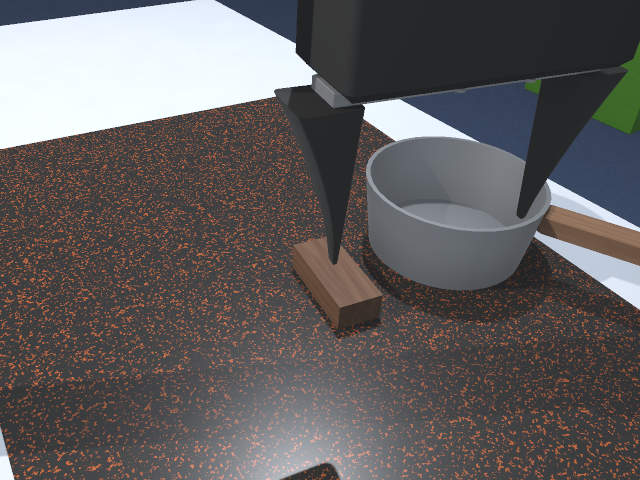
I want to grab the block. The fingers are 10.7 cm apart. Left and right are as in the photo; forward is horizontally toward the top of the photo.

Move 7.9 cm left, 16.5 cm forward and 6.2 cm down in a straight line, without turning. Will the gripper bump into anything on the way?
No.
